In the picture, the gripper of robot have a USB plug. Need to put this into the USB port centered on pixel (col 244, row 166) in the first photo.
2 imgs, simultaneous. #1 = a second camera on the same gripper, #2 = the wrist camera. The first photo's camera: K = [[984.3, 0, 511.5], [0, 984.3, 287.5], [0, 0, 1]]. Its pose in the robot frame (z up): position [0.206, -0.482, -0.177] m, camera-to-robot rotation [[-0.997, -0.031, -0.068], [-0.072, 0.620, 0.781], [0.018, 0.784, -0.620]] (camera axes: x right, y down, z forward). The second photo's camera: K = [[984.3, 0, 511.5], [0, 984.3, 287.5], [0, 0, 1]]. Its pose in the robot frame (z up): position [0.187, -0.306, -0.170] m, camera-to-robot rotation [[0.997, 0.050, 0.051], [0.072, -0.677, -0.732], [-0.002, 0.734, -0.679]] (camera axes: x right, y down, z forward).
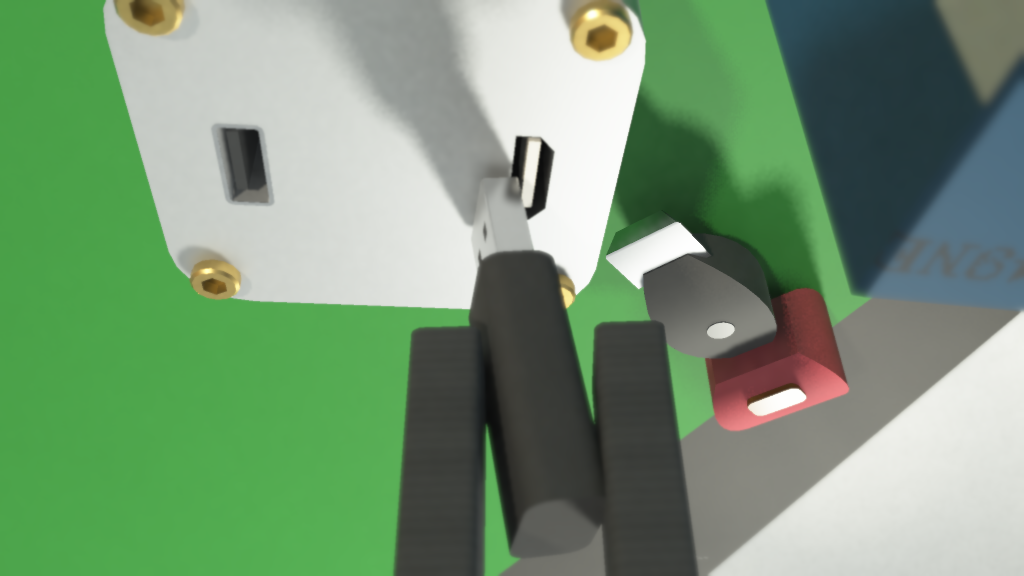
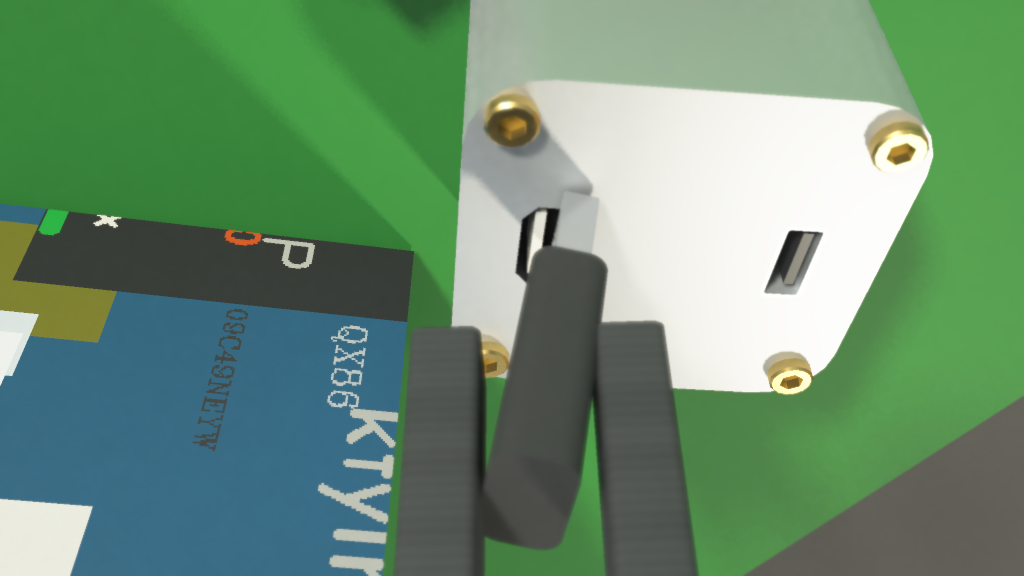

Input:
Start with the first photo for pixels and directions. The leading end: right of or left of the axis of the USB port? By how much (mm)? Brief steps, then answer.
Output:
Leading end at [493, 208], USB port at [244, 166]
Gap along the axis ≈ 0.8 mm
Pushed straight in, it lands at [493, 203]
Its miss has a component of 251.3 px right
Scale that way ≈ 8.29 px/mm
Offset = 251.3 / 8.29 = 30.3 mm
=> 30.3 mm right
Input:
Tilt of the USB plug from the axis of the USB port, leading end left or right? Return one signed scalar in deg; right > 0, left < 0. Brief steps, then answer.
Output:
Leading end at [493, 208]
30 mm back along its center line: [537, 423]
If it were straight, that would be at [494, 417]
The difference has a component of 45.0 px right
At about 9.26 px/mm, that's 45.0 / 9.26 = 4.9 mm
Its rear end leans asin(4.9 / 30) = 9° that way, so its leading end points left
=> -9
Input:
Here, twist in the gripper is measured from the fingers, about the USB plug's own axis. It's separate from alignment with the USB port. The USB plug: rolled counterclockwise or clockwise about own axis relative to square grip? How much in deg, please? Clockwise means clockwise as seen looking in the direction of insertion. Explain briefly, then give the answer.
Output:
Across its leading end, its midline runs from [475, 209] to [510, 207]
Square in the fingers, that would run from [475, 211] to [511, 205]
So it's rolled about 10° clockwise
=> 10° clockwise
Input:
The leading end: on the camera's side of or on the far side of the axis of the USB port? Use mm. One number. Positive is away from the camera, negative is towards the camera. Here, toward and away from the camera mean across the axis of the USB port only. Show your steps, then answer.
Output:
The first photo: leading end at [493, 208], USB port at [244, 166]
The second photo: leading end at [573, 229], USB port at [792, 263]
Let g be the gap along the axis, d the offset away from the first photo's camera, and s the offset to the right in the first photo
s ≈ 30.3 mm
In the first photo it looks -1.9 mm out along the axis: 0.72 g + 0.68 d - 0.12 s = -1.9
In the second photo it looks -11.0 mm out along the axis: 0.74 g - 0.57 d - 0.35 s = -11.0
Solving: g = 0.8 mm, d = 1.7 mm
=> 1.7
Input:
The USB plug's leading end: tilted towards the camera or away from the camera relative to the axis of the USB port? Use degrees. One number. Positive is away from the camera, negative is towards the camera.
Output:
-2
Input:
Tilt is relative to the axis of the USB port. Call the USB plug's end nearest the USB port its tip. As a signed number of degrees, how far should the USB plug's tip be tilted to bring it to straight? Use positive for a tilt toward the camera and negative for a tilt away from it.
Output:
-2°
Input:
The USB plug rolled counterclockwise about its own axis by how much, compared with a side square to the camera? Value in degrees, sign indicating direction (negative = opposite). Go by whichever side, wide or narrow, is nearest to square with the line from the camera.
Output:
-15
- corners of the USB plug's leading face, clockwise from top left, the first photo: [481, 176], [517, 175], [504, 237], [470, 239]
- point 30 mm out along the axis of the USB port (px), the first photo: [198, 378]
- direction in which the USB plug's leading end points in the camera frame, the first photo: [-0.17, -0.81, 0.55]
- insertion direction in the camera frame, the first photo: [-0.02, -0.78, 0.62]
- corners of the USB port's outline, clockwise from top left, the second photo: [788, 229], [825, 231], [796, 295], [762, 293]
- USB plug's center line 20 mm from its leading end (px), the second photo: [554, 341]
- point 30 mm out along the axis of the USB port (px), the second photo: [843, 454]
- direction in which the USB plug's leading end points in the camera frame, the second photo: [0.15, -0.68, 0.72]
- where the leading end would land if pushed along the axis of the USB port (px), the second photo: [573, 225]
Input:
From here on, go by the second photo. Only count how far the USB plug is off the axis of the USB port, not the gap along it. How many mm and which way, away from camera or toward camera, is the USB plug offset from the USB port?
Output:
13.9 mm toward the camera.
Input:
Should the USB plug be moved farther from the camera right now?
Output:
Yes
